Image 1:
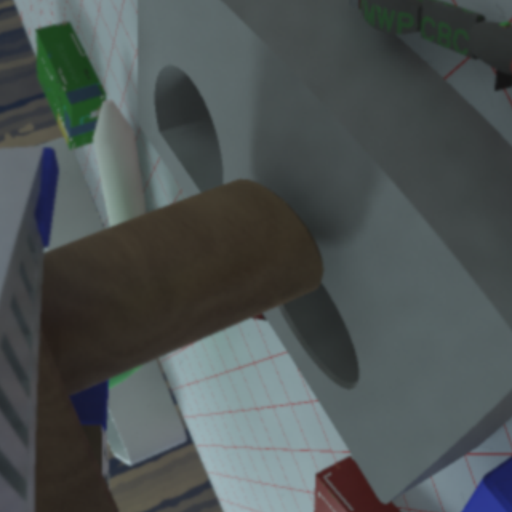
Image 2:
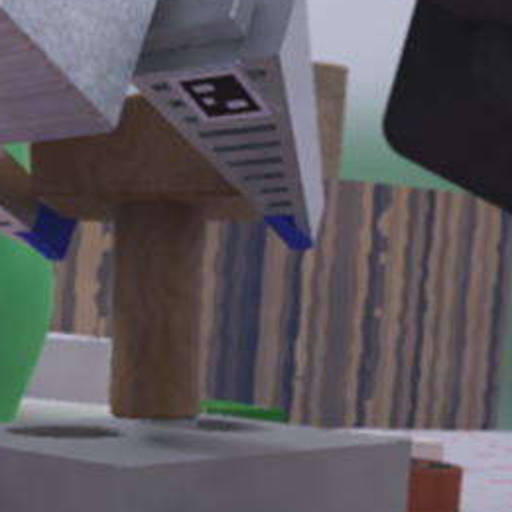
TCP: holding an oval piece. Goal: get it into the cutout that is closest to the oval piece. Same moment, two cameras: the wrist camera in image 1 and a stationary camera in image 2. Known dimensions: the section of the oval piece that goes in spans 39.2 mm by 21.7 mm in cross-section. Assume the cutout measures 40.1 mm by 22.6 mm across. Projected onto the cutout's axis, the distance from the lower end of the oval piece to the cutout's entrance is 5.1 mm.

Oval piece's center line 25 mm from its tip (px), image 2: (157, 315)
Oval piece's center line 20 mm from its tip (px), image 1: (185, 266)
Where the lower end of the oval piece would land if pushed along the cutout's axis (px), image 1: (294, 223)
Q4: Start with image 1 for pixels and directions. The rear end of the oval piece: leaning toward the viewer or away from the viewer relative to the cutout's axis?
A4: Away
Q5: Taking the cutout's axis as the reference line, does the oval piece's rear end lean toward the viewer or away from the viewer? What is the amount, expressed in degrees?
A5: Away, 4°
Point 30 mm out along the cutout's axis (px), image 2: (78, 310)
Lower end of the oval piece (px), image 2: (154, 417)
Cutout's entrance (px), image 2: (70, 431)
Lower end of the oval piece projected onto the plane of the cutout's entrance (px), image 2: (153, 437)
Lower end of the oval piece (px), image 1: (273, 231)
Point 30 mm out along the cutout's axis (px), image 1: (184, 359)
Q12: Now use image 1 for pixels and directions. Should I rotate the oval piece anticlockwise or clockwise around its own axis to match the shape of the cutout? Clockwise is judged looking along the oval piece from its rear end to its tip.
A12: Clockwise
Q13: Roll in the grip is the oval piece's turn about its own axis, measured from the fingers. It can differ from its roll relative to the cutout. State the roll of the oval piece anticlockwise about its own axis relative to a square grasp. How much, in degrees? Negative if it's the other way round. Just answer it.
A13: +30
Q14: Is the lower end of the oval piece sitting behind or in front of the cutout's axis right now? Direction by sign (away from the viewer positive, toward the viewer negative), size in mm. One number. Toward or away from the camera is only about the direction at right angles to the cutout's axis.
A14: -10.1
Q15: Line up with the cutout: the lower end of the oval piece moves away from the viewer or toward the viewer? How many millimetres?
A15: Away, 10.1 mm
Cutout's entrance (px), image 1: (305, 308)
